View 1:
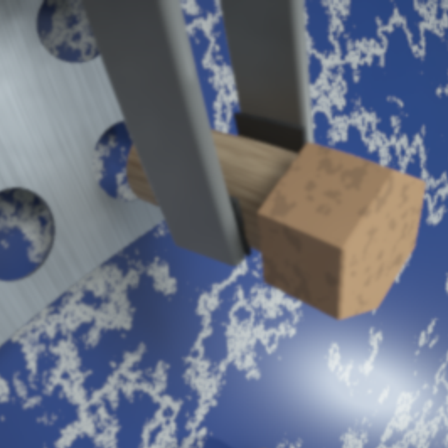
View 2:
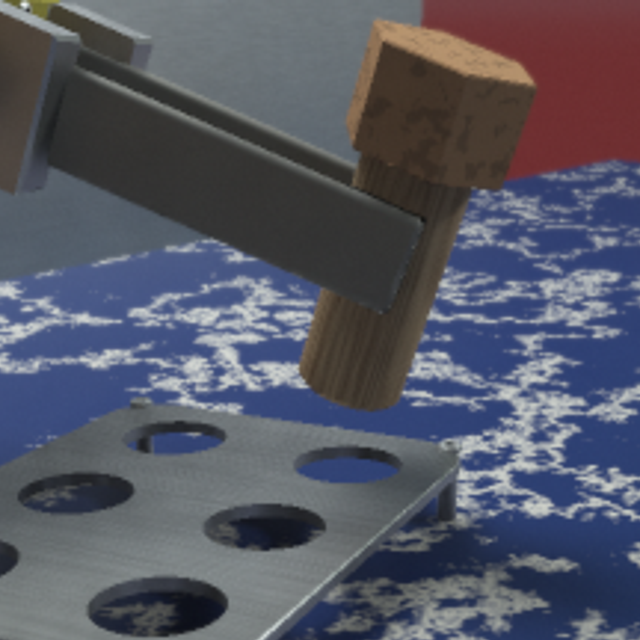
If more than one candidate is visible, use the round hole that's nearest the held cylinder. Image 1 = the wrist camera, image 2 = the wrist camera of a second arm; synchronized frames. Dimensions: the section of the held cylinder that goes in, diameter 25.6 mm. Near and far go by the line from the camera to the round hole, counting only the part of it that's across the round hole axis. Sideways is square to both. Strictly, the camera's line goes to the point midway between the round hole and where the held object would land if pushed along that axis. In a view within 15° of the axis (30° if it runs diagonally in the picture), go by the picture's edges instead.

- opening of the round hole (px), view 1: [130, 160]
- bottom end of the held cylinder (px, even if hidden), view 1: [158, 159]
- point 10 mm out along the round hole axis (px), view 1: [145, 157]
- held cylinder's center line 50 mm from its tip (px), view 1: [289, 207]
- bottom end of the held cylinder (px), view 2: [347, 387]
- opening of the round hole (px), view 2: [347, 464]
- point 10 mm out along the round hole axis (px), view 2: [347, 425]
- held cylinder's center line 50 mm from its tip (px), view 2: [414, 180]
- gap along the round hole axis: 19.9 mm
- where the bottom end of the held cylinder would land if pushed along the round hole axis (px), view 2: [346, 466]
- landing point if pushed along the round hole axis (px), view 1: [126, 164]
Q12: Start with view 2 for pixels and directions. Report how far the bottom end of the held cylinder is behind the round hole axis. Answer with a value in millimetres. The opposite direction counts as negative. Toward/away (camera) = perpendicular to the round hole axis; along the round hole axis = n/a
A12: -2.0
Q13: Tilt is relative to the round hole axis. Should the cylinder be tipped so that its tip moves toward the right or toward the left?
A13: Its tip should move toward the right.
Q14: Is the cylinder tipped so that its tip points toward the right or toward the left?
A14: Its tip points toward the left.
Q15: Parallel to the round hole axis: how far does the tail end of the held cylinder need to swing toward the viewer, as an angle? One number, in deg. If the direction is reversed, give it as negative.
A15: -7
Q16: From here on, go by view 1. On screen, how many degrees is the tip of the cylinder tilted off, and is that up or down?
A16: 17°, up
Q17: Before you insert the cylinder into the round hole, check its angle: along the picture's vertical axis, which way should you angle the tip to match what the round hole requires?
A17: Down
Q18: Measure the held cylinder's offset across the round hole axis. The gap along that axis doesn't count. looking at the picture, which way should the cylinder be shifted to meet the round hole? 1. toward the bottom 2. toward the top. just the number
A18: 2
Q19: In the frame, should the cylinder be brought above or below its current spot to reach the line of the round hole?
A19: Above
